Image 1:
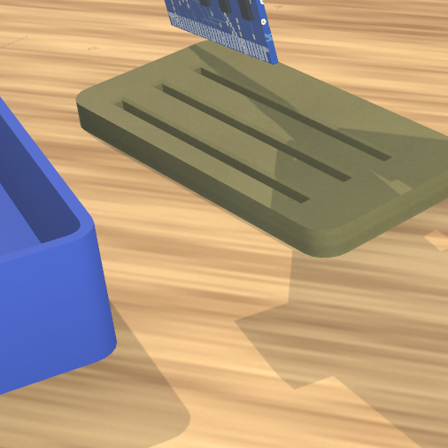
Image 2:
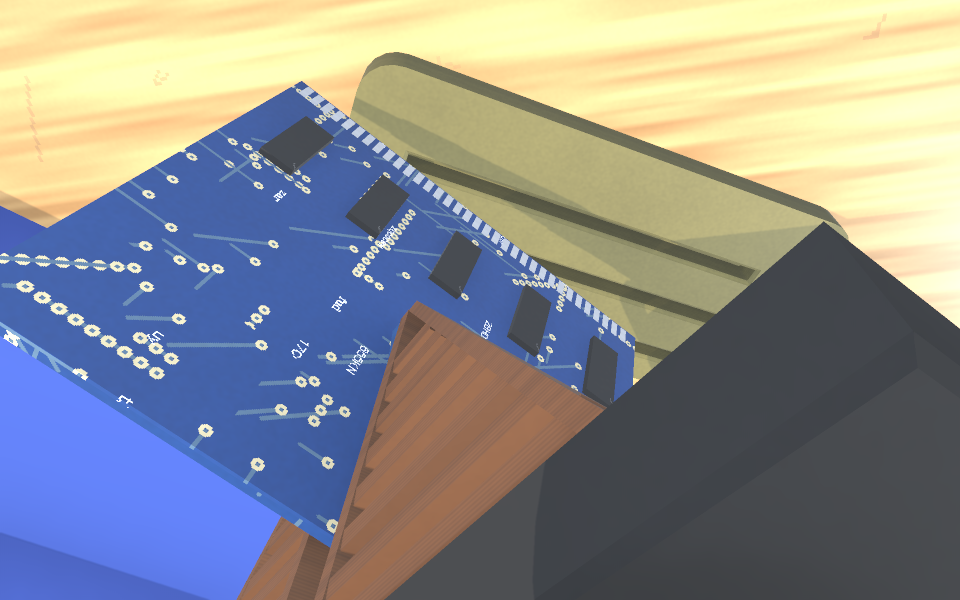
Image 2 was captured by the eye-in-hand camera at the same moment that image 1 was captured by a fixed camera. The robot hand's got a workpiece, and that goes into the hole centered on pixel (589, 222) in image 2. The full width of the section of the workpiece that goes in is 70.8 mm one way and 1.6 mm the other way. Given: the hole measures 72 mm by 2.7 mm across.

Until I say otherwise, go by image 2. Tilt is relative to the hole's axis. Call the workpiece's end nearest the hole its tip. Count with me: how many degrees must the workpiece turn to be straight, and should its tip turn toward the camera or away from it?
6 degrees, toward the camera.
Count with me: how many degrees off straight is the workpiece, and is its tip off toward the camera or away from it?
6 degrees, away from the camera.
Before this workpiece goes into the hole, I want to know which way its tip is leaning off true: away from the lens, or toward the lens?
Away from the lens
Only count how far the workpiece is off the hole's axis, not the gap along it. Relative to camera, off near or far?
Near
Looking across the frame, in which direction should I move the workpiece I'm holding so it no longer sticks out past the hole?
To the right.
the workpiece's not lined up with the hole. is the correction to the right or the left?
to the right
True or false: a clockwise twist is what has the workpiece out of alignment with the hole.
True
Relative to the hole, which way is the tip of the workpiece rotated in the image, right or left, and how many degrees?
Right, 12 degrees
